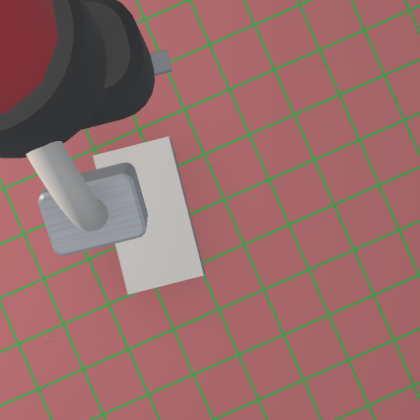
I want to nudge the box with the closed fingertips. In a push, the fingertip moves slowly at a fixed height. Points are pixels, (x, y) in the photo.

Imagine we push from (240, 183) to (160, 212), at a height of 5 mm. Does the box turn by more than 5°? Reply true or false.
false
